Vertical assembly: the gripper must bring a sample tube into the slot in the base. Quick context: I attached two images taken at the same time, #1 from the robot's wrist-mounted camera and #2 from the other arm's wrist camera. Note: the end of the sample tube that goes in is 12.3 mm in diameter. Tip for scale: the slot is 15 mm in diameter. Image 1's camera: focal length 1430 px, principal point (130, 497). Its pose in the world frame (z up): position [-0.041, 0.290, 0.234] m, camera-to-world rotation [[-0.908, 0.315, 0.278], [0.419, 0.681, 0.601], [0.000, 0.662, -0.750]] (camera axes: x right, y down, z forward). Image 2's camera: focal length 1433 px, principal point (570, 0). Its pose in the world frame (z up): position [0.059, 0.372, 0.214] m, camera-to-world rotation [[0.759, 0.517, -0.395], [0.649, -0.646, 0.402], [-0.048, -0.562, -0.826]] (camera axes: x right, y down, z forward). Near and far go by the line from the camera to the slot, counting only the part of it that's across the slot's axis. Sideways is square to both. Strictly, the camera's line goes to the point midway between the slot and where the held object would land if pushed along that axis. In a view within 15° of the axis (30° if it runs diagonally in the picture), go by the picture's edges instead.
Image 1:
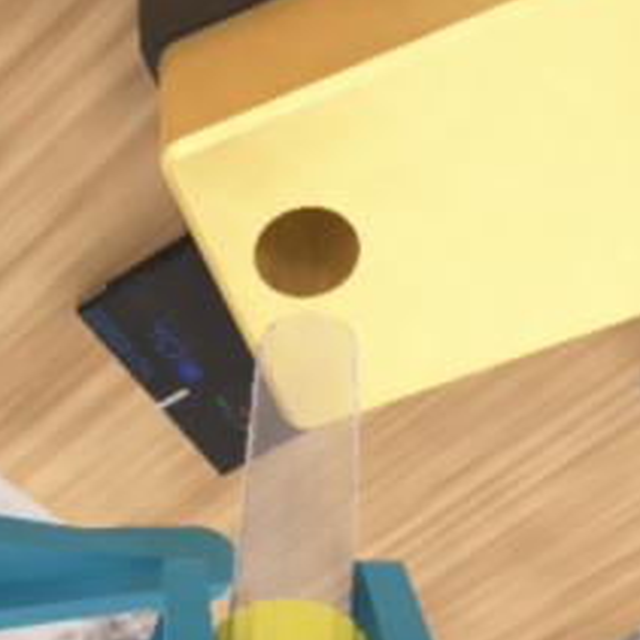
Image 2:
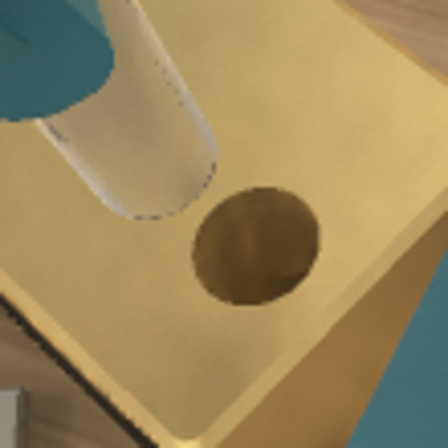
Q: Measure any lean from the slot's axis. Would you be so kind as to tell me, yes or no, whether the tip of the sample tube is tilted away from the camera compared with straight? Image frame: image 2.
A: Yes

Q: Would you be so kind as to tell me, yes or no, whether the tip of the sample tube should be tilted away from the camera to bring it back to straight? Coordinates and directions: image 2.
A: No

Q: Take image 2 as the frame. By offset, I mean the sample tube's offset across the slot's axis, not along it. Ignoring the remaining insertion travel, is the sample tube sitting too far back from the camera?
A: No.

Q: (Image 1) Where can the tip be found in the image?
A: (308, 349)

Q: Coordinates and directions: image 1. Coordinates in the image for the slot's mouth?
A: (306, 253)

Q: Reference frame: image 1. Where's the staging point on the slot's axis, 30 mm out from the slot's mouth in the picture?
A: (329, 383)

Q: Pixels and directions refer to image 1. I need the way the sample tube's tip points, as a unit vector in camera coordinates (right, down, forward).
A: [0.13, -0.65, 0.75]

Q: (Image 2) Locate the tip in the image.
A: (156, 162)

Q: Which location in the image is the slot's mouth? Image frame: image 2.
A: (256, 245)

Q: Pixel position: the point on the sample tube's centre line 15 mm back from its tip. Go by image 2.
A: (112, 102)

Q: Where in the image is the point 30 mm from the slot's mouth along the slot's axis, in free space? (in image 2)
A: (186, 117)

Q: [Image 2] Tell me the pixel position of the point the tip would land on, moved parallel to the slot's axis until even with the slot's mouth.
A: (228, 280)

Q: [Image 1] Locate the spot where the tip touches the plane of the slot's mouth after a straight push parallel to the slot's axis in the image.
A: (288, 226)

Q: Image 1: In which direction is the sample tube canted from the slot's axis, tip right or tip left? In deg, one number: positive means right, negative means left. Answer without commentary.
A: 7

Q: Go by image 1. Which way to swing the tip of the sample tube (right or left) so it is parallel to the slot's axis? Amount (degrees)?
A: Left, 7 deg
